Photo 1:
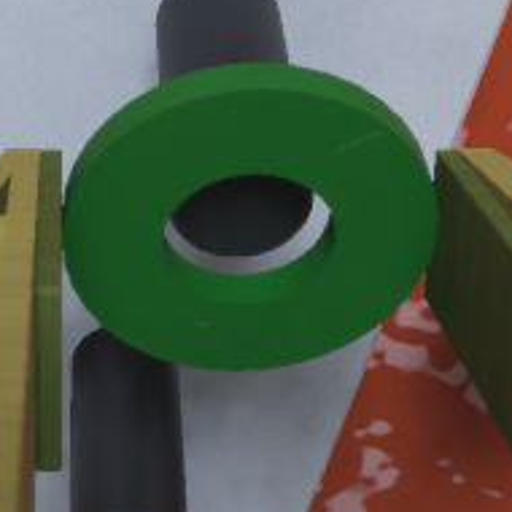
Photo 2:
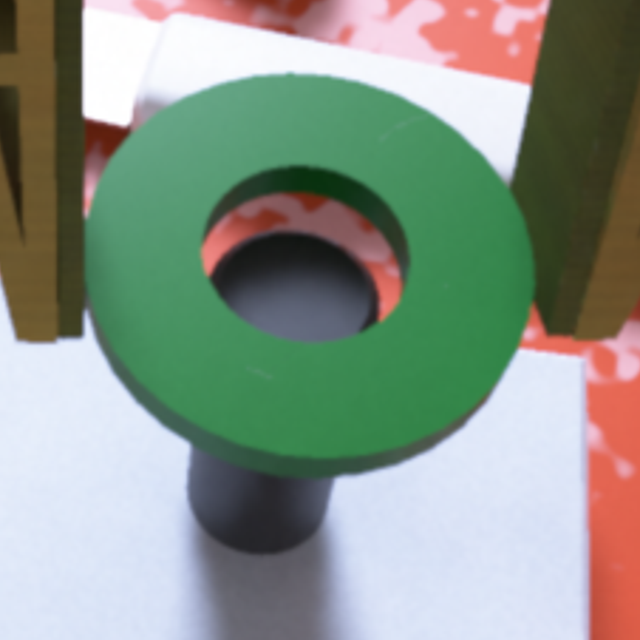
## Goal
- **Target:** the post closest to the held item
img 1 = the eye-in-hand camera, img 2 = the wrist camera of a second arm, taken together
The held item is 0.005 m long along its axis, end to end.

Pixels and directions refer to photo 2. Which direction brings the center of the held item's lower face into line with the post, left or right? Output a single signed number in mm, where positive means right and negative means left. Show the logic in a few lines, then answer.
Leading end at (298, 277), post at (293, 292)
Gap along the axis ≈ 1.9 mm
Pushed straight on, it lands at (296, 288)
Its miss has a component of 2.0 px right
Scale that way ≈ 10.71 px/mm
Offset = 2.0 / 10.71 = 0.2 mm
Answer: -0.2
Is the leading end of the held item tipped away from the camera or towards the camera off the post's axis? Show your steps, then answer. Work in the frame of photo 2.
Leading end at (298, 277)
10 mm back along its center line: (313, 221)
If it were straight, that would be at (310, 214)
The difference has a component of 6.6 px towards the camera
At about 9.04 px/mm, that's 6.6 / 9.04 = 0.7 mm
Its tail end leans asin(0.7 / 10) = 4° that way, so its leading end points away from the camera
Answer: Away
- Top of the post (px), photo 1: (241, 205)
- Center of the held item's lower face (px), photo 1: (245, 212)
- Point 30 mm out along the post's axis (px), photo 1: (263, 385)
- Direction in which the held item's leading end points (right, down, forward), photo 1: [0.00, -0.66, 0.75]
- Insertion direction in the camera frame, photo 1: [0.01, -0.60, 0.80]
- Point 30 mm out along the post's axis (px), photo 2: (333, 81)
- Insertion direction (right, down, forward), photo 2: [0.06, 0.57, 0.82]
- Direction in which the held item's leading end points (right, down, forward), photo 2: [0.05, 0.50, 0.87]
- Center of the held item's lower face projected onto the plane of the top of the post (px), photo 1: (243, 202)
